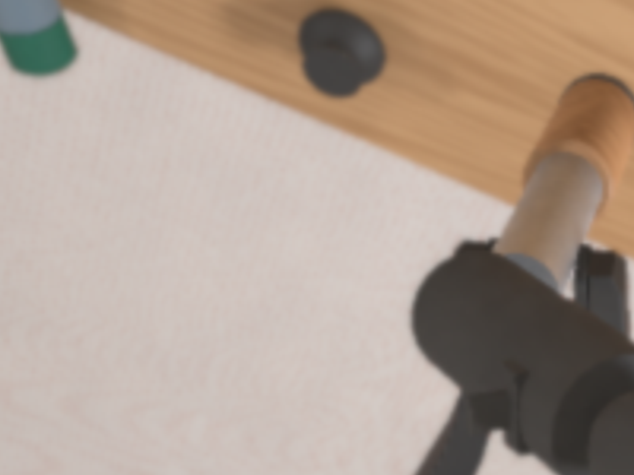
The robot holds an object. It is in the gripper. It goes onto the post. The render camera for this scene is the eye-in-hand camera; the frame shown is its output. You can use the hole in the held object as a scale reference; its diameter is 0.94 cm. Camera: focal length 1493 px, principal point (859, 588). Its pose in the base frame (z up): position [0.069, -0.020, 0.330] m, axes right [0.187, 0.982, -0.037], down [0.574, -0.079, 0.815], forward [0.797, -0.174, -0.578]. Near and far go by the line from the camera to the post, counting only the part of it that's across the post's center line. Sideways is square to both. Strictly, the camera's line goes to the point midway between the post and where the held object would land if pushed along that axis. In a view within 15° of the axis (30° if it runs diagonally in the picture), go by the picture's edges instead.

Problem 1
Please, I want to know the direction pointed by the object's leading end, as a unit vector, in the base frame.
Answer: [0.20, -0.65, -0.73]
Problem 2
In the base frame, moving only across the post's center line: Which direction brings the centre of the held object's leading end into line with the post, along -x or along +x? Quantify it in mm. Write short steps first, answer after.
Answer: Move right ≈ 3.3 mm, along [0.63, 0.76, 0.14]
Move to the far side ≈ -1.6 mm, along [0.68, -0.63, 0.36]
x: 3.3 × 0.63 + -1.6 × 0.68 = 1.0 mm
Answer: +x, 1.0 mm
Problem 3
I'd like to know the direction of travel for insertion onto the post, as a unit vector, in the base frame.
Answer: [0.37, -0.13, -0.92]
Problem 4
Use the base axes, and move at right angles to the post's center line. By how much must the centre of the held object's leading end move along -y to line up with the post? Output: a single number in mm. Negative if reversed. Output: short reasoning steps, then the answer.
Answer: Move right ≈ 3.3 mm, along [0.63, 0.76, 0.14]
Move to the far side ≈ -1.6 mm, along [0.68, -0.63, 0.36]
y: 3.3 × 0.76 + -1.6 × -0.63 = 3.5 mm
Answer: -3.5
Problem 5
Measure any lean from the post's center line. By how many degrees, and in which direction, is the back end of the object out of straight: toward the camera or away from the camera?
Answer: 19°, toward the camera
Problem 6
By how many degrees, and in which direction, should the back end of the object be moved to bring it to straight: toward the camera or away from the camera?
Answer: 19°, away from the camera
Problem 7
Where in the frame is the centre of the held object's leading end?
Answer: (473, 313)
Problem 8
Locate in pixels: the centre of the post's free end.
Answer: (518, 292)
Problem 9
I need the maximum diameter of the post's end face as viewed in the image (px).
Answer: 86 px
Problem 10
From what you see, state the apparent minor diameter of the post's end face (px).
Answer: 75 px
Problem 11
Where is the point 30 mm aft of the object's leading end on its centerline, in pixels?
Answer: (599, 411)
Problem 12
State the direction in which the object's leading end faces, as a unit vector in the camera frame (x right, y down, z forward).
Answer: [-0.57, -0.43, 0.69]
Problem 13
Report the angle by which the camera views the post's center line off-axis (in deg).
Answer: 24 degrees
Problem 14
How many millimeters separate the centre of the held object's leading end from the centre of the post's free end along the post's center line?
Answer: 6.8 mm
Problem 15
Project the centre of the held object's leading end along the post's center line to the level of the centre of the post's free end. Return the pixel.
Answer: (485, 290)
